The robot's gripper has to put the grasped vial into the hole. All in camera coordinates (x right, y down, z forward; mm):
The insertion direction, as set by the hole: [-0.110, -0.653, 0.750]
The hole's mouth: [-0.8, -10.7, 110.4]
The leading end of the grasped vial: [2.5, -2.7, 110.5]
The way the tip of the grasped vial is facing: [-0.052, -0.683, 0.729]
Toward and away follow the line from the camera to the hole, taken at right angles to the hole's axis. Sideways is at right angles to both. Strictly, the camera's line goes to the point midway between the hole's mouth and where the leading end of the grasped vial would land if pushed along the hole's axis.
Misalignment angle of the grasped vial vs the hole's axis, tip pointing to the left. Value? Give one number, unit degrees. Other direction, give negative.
-4
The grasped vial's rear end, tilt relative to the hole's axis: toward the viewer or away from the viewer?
Away
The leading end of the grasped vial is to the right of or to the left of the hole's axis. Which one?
Right
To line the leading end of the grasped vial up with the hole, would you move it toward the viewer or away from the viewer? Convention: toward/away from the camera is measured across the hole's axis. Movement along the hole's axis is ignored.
Toward
